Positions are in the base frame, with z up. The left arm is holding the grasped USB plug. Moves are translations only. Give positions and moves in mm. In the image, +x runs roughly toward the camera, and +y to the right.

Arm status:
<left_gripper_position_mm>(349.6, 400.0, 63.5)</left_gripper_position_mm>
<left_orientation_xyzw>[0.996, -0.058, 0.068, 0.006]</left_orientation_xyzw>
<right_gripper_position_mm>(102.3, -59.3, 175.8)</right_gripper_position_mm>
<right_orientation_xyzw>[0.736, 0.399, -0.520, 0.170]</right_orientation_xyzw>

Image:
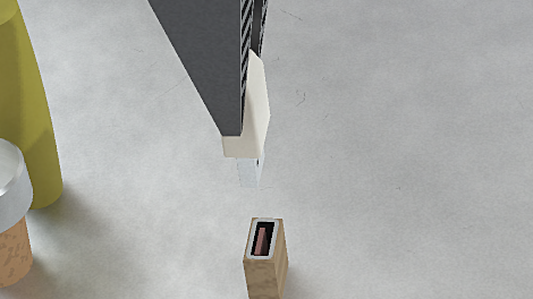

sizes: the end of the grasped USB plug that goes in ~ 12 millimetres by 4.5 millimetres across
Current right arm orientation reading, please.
[0.736, 0.399, -0.520, 0.170]
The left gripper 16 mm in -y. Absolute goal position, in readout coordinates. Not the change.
(349.6, 384.0, 63.5)
